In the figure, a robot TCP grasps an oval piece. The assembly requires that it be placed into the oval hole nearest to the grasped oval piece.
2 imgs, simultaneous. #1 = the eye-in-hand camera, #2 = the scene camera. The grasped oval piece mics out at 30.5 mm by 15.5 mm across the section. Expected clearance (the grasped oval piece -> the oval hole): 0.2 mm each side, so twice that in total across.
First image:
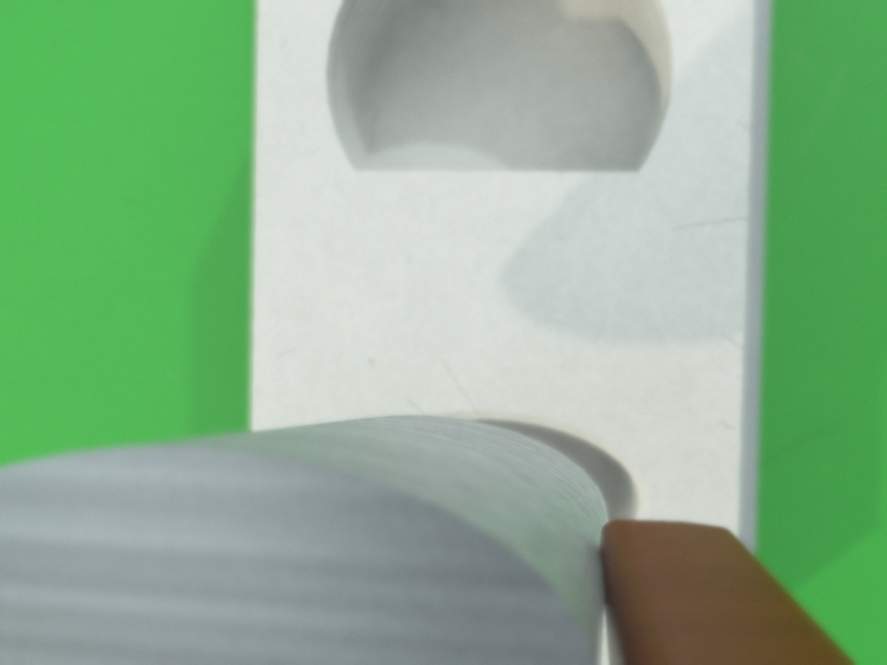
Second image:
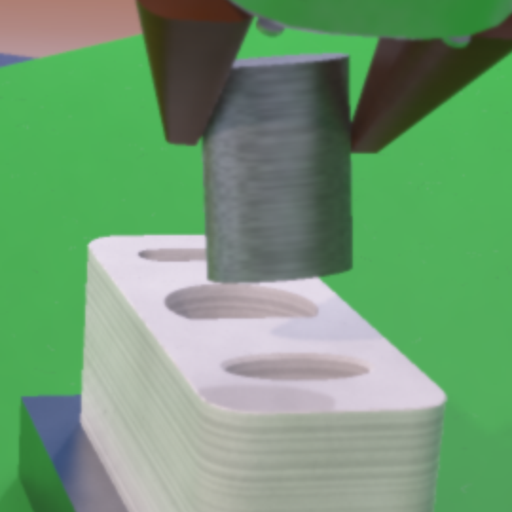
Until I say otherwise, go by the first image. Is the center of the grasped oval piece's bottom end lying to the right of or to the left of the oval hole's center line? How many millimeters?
4.3 mm left
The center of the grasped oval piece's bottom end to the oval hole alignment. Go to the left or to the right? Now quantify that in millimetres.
4.3 mm right
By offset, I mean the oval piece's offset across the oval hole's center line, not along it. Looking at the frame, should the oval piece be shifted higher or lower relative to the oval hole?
Lower
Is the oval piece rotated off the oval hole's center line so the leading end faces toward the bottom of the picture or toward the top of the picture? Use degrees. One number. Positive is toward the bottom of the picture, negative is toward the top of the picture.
5
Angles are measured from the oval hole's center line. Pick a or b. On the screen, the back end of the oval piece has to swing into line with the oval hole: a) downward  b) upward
a
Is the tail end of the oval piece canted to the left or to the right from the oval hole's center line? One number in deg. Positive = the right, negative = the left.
-5
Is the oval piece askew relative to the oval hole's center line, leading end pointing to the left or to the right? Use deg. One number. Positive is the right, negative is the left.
5
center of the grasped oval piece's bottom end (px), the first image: [420, 509]
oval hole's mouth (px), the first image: [486, 497]
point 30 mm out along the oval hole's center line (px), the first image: [462, 583]
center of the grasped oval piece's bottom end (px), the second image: [280, 273]
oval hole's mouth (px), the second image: [297, 366]
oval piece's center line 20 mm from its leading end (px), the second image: [277, 176]
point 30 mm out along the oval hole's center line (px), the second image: [309, 225]
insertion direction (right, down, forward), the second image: [-0.03, 0.94, 0.33]
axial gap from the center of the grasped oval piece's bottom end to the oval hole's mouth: 19.2 mm
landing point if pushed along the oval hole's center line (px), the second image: [273, 362]
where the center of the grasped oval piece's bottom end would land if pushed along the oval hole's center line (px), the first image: [444, 469]
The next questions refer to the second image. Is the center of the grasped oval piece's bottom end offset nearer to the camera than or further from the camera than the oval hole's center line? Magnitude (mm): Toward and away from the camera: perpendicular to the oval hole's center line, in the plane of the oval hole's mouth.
1.3 mm further
